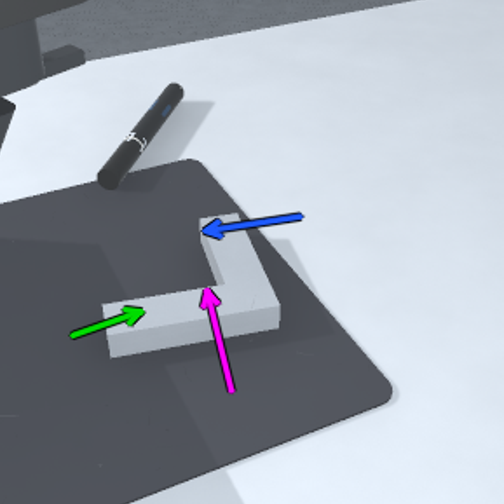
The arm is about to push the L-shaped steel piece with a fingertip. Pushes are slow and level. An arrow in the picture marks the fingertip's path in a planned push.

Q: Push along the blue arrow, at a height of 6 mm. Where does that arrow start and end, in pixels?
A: From [300, 216] to [205, 231]

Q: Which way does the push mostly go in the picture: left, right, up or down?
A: left

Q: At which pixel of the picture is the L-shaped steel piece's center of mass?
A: [209, 290]

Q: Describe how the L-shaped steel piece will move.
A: It slides, and turns counterclockwise by about 20° (seen from above).
